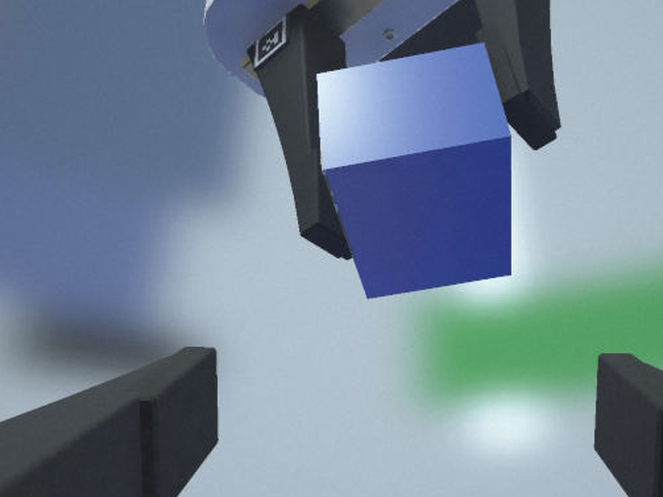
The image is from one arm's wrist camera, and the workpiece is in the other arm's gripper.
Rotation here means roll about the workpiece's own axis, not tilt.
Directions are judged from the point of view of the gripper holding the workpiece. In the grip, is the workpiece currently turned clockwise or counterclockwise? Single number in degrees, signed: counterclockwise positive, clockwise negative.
31
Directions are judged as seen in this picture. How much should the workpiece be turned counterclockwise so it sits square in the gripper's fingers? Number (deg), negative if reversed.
31
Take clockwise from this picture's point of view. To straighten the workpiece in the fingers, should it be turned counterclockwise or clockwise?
counterclockwise
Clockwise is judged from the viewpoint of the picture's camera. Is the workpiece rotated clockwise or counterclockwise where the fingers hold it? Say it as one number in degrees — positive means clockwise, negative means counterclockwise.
31
